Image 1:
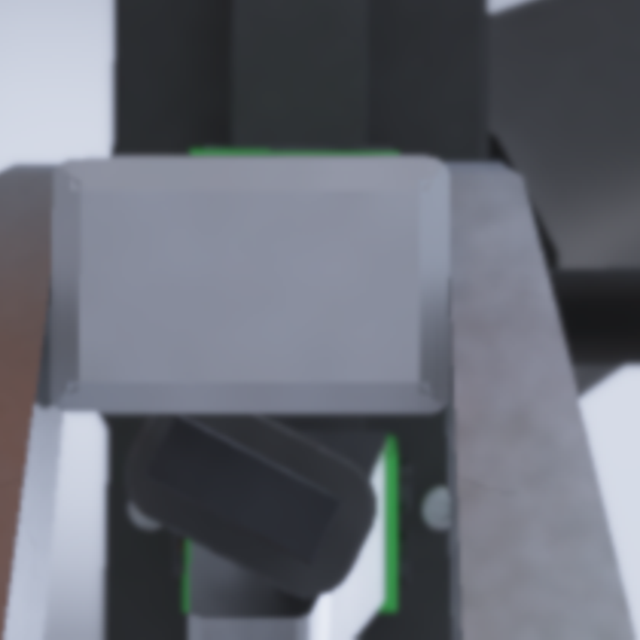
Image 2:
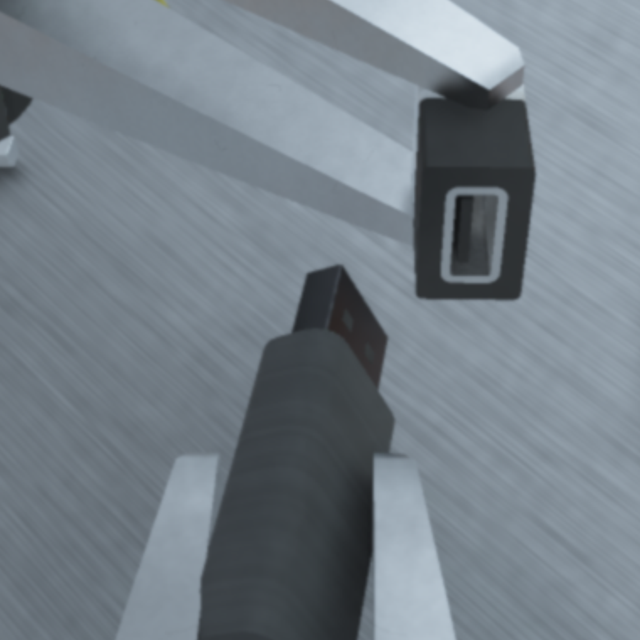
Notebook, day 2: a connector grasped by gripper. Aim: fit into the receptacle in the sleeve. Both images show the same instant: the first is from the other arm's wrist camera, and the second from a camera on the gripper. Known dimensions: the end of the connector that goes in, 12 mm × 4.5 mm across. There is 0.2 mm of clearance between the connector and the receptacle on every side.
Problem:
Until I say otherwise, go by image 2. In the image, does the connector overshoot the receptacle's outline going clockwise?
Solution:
No.
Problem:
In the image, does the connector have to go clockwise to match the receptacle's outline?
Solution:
Yes.
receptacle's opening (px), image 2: [473, 236]
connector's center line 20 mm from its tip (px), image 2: [317, 442]
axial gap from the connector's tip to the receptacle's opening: 9.8 mm
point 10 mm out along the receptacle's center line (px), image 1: [273, 256]
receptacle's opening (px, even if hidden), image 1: [267, 263]
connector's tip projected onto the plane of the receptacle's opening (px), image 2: [349, 246]
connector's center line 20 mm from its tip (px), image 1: [254, 491]
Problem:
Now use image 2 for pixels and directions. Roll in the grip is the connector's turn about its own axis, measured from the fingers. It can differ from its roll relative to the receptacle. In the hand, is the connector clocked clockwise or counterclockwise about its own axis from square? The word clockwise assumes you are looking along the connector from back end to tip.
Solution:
counterclockwise
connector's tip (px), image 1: [243, 488]
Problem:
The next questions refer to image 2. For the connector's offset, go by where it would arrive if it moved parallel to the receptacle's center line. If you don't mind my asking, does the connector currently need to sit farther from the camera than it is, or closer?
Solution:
closer
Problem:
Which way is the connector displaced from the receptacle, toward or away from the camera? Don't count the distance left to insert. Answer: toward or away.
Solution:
away
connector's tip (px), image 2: [348, 305]
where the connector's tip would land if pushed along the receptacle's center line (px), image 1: [235, 510]
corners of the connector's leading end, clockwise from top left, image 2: [305, 271], [342, 261], [389, 337], [354, 345]
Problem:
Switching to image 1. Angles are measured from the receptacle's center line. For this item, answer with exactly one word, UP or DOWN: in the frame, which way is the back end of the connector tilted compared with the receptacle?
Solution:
DOWN
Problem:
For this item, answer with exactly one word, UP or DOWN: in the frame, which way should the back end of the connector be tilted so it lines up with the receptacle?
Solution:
UP
